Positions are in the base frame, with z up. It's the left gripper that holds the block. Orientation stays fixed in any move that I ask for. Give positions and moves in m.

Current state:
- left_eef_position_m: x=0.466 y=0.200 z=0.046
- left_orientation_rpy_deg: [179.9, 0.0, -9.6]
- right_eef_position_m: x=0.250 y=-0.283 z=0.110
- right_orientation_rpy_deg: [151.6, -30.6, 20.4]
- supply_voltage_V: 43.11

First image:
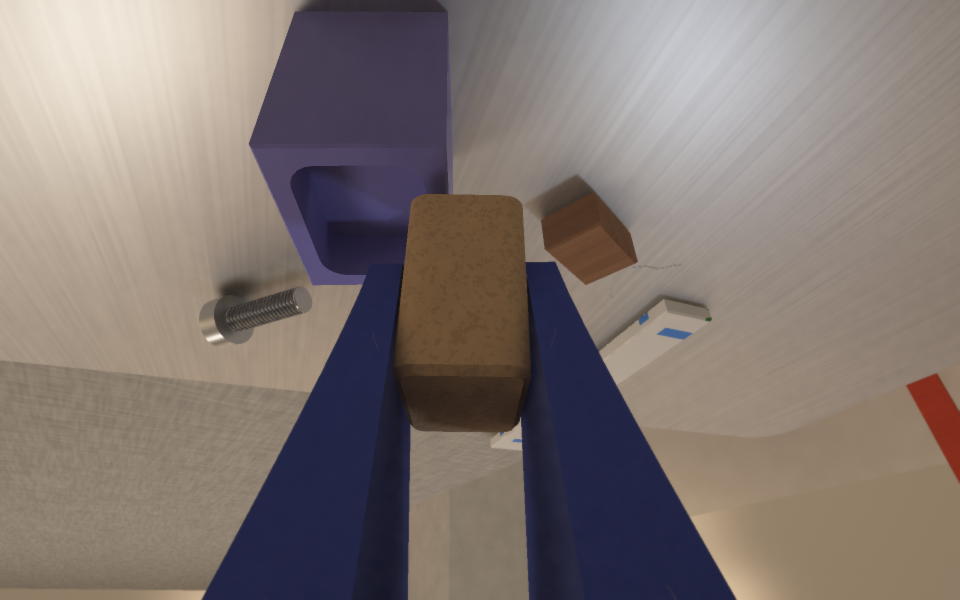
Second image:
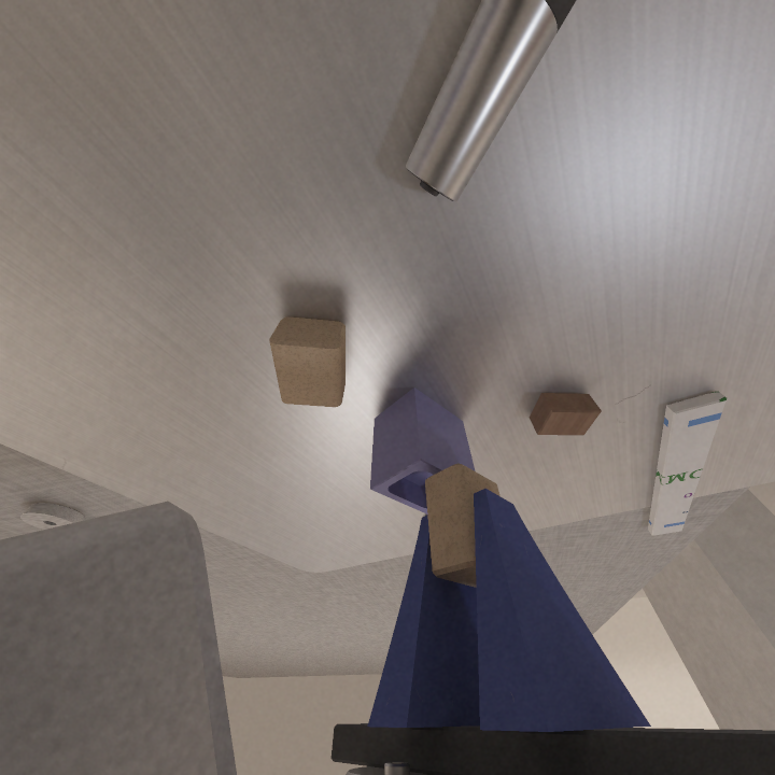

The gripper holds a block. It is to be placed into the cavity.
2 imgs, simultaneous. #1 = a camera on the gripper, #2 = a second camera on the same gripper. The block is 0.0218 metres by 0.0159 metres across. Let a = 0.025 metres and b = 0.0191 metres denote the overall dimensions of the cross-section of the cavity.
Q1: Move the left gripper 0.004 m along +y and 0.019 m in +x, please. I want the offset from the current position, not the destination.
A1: x=0.019 y=0.004 z=0.000
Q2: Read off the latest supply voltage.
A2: 43.11 V
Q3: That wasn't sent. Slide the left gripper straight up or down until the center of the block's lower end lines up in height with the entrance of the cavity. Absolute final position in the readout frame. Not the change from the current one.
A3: x=0.466 y=0.200 z=0.044
